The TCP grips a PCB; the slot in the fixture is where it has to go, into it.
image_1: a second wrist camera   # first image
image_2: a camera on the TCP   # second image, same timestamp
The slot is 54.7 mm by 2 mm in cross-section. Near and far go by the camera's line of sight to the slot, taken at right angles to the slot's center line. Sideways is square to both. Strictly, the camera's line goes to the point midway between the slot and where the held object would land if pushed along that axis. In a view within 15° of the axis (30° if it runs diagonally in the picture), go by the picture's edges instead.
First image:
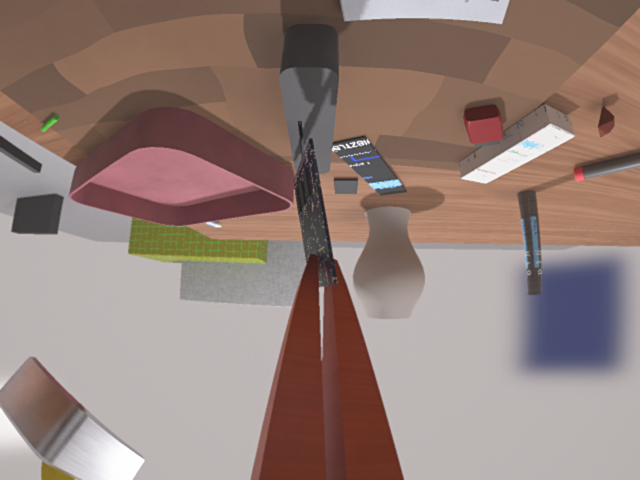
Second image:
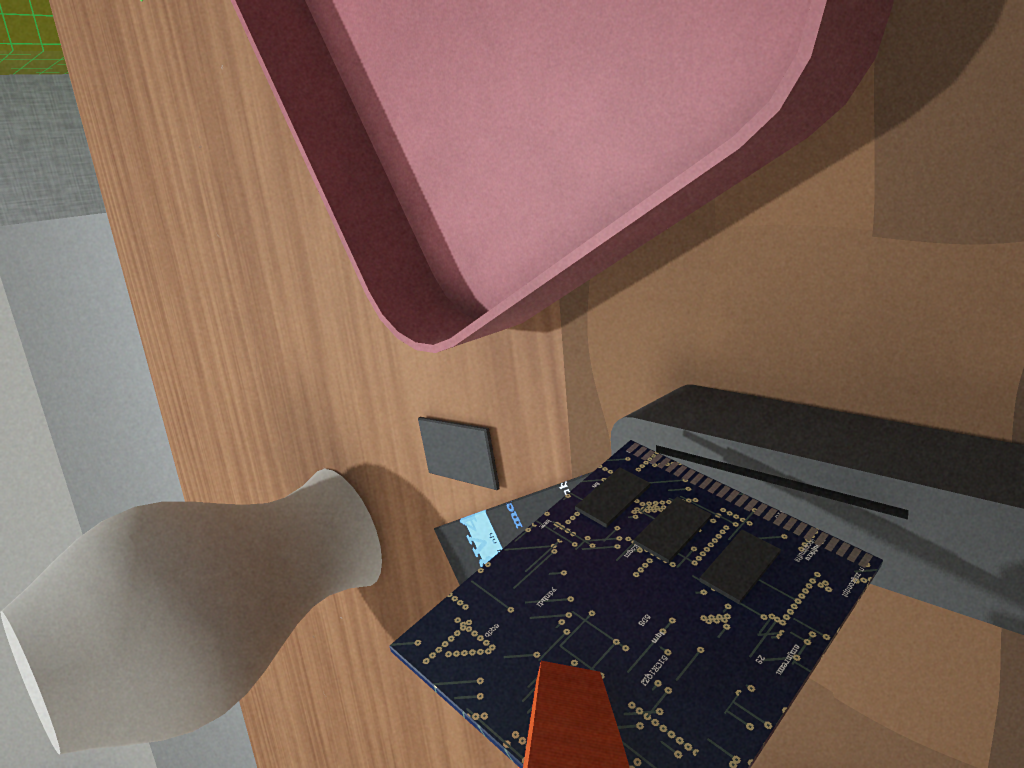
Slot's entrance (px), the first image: [302, 146]
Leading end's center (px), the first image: [301, 162]
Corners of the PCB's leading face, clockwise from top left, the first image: [308, 138], [312, 138], [295, 179], [293, 179]
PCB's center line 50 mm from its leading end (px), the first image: [315, 250]
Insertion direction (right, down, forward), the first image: [0.02, -0.98, 0.17]
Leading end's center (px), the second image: [742, 495]
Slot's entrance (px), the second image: [766, 477]
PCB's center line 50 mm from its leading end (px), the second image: [587, 665]
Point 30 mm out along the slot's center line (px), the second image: [688, 539]
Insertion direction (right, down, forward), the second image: [0.70, -0.28, 0.66]
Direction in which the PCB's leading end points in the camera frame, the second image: [0.68, -0.45, 0.58]
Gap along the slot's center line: 0.0096 m
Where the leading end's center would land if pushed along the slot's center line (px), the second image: [765, 477]
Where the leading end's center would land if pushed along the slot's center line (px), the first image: [302, 146]
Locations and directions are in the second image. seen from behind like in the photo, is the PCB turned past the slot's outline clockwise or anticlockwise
clockwise
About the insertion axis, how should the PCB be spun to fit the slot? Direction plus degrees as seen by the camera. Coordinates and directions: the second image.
CCW 12.2°
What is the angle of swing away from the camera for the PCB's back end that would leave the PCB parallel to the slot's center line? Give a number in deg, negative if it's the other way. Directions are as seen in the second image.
-8.7
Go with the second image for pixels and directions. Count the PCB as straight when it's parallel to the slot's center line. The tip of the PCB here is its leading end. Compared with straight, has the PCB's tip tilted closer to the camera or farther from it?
Closer to the camera.
